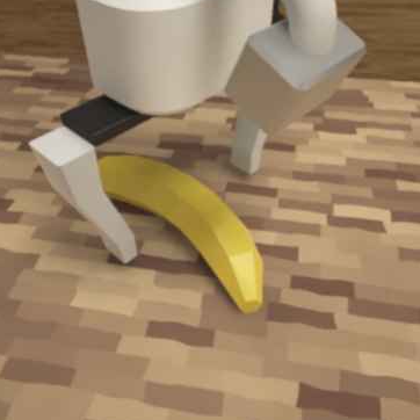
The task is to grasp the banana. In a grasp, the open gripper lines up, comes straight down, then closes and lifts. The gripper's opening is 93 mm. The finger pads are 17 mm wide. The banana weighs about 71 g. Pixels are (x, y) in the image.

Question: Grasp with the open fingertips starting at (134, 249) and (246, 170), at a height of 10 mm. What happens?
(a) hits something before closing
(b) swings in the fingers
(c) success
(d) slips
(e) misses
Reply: c
